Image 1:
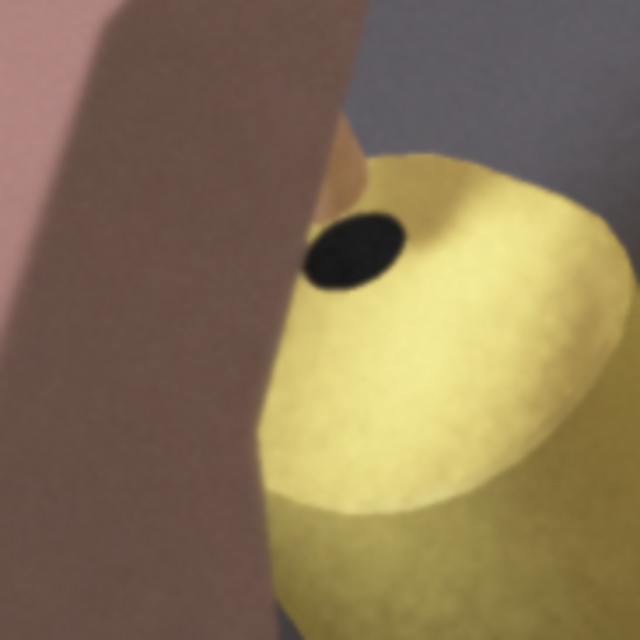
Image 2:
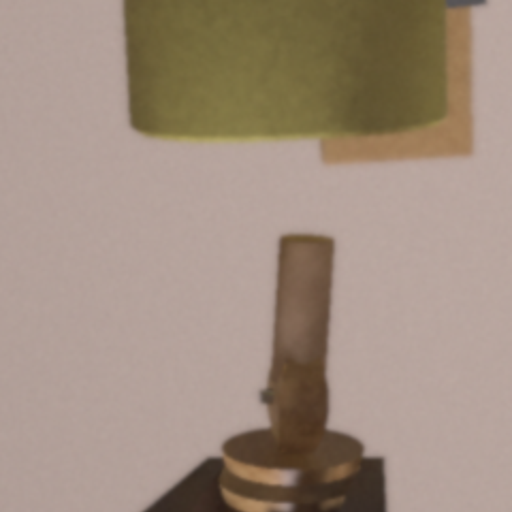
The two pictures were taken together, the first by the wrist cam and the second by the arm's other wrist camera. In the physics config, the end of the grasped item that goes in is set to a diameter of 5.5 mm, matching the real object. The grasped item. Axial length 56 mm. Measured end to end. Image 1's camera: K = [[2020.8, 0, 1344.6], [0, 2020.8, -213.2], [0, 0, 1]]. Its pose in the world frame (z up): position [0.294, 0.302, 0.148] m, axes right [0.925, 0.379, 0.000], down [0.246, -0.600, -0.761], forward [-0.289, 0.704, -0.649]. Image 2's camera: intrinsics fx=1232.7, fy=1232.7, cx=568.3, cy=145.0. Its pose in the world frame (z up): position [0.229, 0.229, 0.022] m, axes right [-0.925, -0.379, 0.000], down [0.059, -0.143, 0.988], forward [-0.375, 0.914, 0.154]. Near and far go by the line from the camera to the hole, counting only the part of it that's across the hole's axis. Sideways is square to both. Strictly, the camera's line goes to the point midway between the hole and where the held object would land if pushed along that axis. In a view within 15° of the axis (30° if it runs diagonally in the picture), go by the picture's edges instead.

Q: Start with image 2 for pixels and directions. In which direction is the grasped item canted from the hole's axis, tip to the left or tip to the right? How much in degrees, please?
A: Right, 5 degrees
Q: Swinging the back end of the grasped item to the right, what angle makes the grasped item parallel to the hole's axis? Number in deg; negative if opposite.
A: +5
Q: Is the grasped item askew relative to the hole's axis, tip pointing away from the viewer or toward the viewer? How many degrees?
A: Away, 4 degrees
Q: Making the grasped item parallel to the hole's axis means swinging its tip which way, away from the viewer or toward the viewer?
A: Toward
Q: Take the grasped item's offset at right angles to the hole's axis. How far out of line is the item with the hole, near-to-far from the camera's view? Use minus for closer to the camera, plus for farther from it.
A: -3 mm
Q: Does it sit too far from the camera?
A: No.
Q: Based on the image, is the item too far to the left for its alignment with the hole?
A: Yes
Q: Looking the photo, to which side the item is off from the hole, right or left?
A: Left
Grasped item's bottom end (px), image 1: (321, 186)
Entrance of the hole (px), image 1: (354, 250)
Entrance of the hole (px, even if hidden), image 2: (343, 116)
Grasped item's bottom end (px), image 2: (307, 237)
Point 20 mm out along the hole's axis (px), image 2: (348, 306)
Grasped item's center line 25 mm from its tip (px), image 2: (291, 482)
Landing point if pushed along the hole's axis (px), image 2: (303, 121)
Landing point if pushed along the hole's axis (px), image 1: (381, 301)
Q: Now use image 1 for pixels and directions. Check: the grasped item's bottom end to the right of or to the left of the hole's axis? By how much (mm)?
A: 0 mm
